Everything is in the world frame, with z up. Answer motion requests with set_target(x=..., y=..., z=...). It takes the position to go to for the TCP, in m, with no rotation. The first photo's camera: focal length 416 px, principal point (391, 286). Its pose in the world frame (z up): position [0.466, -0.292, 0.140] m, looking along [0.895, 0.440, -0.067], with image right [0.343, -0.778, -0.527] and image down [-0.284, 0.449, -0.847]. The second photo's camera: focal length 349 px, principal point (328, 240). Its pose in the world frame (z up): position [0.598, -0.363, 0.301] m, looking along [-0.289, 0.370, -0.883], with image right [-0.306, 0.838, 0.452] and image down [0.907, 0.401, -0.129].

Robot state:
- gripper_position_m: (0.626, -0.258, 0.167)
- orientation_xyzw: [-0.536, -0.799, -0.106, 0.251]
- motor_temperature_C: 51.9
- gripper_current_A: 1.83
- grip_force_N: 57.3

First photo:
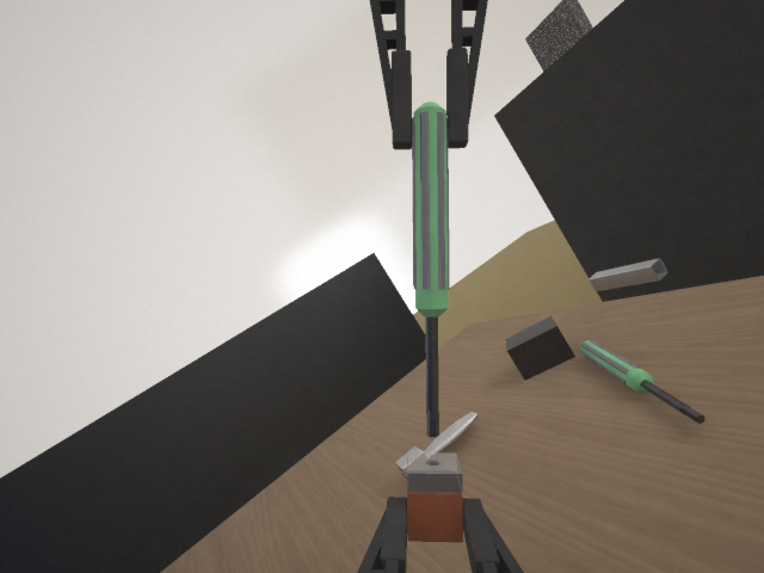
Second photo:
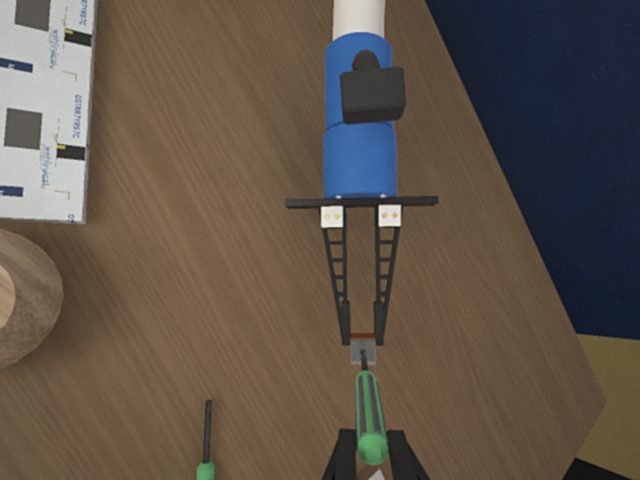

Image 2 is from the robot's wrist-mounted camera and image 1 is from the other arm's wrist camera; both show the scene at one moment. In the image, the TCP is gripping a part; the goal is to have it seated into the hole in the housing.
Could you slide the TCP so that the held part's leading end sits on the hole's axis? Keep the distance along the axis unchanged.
set_target(x=0.626, y=-0.258, z=0.167)
